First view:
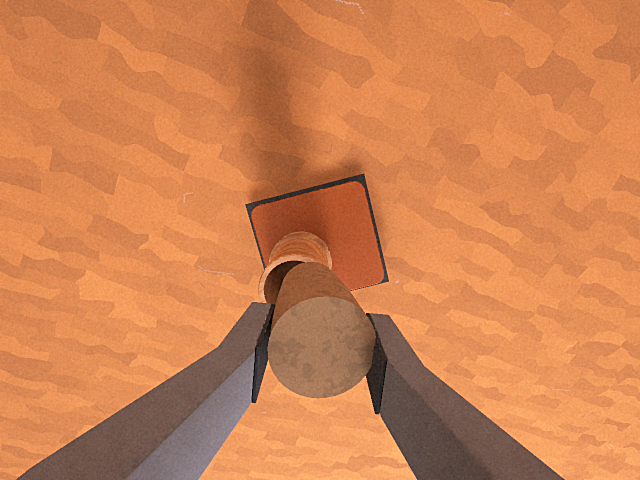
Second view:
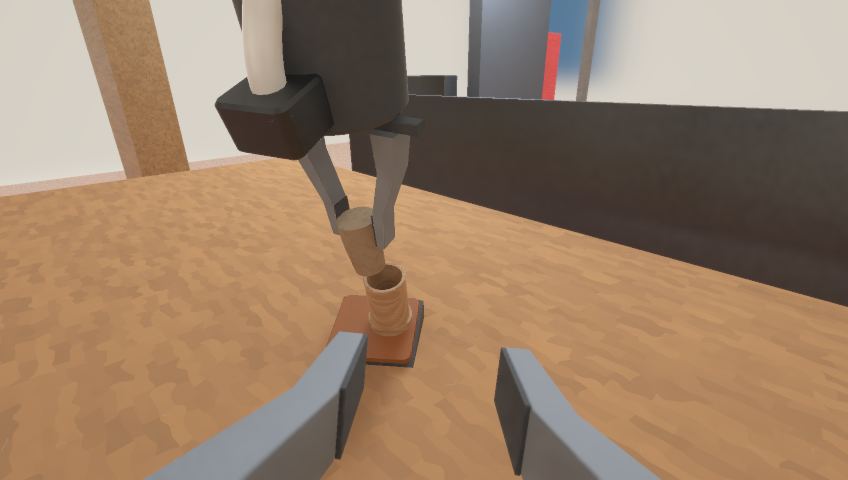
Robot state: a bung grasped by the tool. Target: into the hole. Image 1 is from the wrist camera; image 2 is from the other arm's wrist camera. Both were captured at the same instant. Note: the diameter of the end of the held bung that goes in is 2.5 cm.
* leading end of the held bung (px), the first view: (310, 289)
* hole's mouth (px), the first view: (294, 290)
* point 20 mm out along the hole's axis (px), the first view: (290, 310)
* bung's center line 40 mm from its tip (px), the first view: (323, 348)
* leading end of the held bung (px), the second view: (370, 266)
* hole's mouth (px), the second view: (384, 276)
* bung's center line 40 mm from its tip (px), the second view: (356, 218)
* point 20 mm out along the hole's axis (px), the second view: (381, 256)
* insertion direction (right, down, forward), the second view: [0.03, 0.77, 0.63]
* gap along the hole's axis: 13.4 mm
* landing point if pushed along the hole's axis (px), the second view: (372, 279)
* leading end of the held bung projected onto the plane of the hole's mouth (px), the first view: (311, 278)
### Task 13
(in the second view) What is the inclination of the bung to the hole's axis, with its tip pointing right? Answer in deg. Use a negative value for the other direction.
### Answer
4.7
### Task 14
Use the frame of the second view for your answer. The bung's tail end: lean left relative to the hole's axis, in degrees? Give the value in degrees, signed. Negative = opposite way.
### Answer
4.7
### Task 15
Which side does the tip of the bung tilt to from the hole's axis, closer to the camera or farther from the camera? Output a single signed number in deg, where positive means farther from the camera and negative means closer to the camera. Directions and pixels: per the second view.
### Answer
-3.8
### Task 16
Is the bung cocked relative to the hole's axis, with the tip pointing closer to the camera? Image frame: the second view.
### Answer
yes
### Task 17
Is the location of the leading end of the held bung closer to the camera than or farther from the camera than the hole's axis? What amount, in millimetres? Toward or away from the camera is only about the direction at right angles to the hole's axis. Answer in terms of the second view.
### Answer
closer, 0.7 mm
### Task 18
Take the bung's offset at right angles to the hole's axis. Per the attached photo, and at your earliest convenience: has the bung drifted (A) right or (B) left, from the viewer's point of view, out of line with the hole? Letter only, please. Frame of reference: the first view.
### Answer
A
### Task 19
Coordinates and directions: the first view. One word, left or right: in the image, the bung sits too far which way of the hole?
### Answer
right
